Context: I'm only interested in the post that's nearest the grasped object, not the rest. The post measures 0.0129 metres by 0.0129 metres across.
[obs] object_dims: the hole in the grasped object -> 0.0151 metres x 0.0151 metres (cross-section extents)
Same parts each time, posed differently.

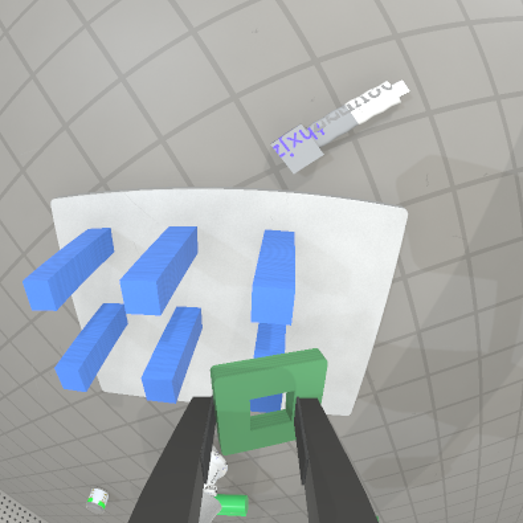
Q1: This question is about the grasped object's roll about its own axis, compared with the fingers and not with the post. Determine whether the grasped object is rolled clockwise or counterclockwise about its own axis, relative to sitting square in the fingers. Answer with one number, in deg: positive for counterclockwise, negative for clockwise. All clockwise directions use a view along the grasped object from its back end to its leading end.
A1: 1

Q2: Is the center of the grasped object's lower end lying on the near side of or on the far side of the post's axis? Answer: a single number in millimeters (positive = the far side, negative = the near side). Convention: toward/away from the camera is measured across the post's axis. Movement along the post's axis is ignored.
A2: -10.2

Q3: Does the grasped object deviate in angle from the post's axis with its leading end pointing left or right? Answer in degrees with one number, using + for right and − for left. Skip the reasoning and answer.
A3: -21

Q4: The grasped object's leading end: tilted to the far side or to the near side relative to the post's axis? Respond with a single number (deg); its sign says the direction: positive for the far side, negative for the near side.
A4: 5

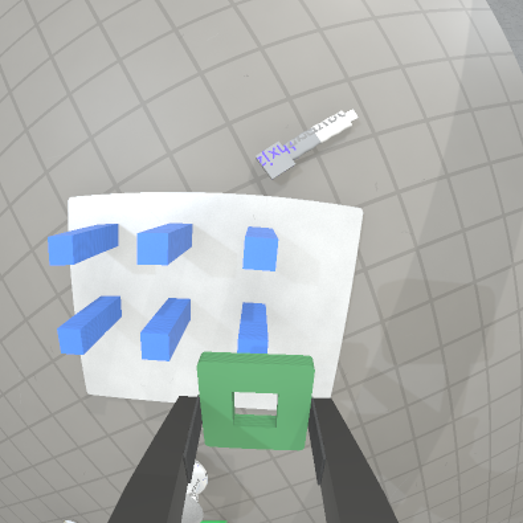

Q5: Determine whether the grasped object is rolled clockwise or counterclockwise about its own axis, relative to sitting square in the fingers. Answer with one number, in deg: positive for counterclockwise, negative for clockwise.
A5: 0

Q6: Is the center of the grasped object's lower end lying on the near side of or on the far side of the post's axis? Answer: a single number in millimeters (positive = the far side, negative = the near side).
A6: 2.2

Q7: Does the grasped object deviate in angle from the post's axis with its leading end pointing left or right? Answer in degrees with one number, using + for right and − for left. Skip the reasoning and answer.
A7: 3

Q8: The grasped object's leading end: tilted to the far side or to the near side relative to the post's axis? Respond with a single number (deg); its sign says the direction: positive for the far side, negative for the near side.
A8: -5

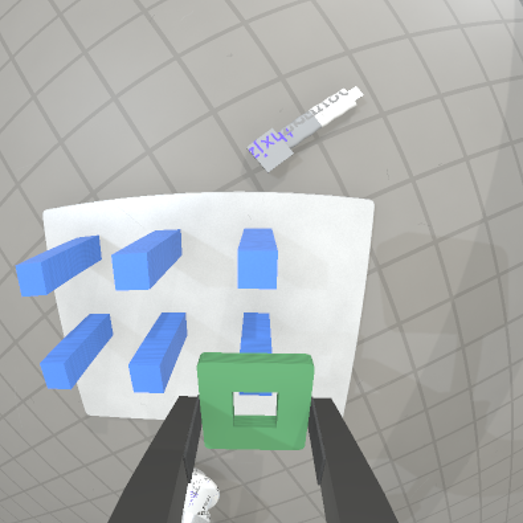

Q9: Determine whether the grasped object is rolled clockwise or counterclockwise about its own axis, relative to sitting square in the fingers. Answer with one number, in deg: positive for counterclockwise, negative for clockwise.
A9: 0

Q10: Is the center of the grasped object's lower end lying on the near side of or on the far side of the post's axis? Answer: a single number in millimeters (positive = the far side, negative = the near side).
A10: 0.0

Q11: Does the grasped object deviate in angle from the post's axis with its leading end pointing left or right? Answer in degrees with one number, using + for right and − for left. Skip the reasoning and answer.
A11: 0

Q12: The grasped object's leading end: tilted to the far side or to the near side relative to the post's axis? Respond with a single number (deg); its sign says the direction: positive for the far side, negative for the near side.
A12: 0

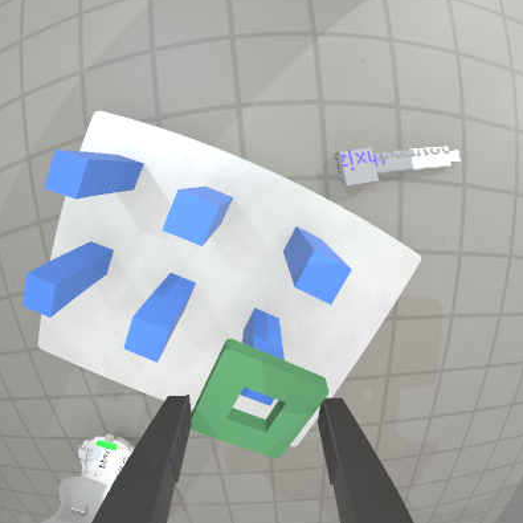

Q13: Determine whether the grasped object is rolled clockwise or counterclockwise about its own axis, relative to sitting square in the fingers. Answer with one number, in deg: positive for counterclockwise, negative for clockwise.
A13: -24

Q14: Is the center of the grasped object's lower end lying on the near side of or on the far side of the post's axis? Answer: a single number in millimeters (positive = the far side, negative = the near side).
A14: 4.3

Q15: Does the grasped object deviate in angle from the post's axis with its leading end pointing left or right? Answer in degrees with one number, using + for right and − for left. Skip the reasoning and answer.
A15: 1

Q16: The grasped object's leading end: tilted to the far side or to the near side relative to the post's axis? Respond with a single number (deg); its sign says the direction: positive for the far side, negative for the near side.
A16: -2

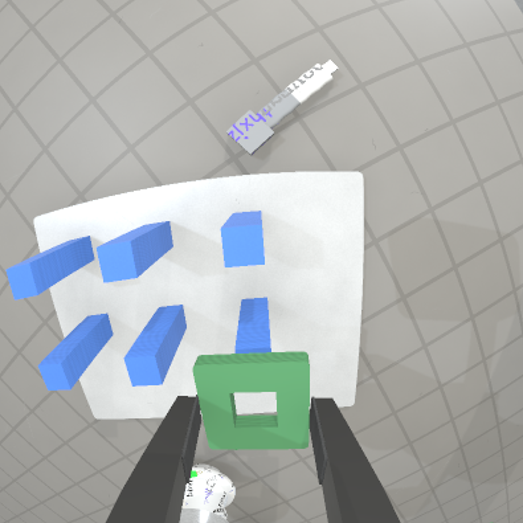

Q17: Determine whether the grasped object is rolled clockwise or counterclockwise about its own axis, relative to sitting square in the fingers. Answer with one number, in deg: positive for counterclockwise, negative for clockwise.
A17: 5

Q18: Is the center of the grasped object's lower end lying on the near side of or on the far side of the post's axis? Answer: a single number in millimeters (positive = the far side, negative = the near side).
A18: 8.1

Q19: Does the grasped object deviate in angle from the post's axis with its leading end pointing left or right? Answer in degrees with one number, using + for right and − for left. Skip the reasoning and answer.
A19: 3

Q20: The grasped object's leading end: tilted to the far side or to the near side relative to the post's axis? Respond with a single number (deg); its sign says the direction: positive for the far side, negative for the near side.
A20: 0

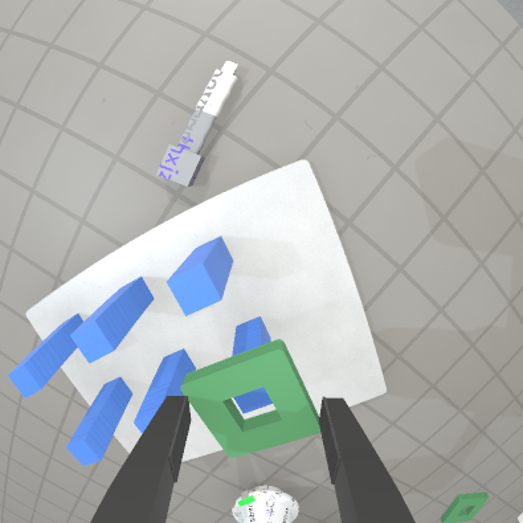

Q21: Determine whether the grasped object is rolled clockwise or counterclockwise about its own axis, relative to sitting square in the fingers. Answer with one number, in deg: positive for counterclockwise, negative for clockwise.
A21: 26

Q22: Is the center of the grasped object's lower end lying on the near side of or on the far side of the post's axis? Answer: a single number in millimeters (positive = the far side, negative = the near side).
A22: -0.5

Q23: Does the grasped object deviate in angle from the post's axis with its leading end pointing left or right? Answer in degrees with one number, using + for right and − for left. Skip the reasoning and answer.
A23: 3

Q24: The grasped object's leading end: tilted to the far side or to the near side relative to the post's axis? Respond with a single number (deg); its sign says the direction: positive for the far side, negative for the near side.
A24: -2

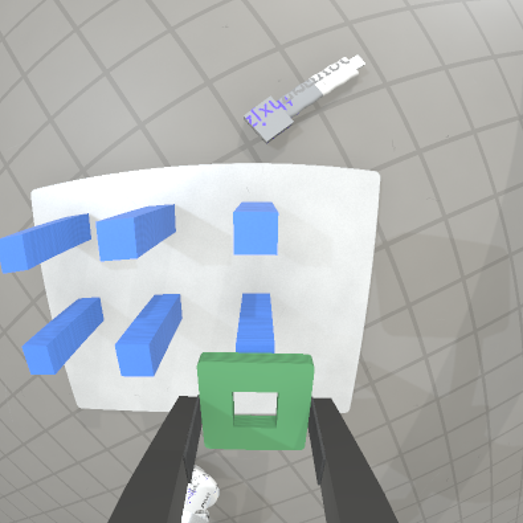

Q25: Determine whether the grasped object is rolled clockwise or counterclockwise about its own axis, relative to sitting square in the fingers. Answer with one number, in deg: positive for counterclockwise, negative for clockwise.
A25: 0

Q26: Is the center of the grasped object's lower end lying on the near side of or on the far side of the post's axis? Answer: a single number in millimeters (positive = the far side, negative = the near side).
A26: 13.2

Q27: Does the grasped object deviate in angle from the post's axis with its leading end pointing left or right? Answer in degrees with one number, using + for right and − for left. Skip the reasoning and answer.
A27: 1

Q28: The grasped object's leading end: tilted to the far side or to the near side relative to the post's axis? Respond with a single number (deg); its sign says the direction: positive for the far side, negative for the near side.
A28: 1

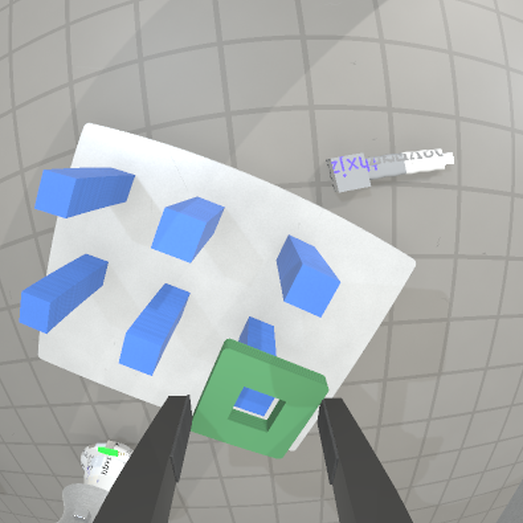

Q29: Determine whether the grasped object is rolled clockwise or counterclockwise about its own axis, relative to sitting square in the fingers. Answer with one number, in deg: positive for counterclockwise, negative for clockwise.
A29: -23

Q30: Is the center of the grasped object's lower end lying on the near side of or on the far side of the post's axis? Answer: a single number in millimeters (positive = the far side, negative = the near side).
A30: 0.0

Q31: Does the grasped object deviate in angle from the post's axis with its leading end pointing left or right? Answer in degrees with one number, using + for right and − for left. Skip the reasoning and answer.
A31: 0

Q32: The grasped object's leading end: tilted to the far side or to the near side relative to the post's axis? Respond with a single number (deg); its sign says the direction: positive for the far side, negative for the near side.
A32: 0
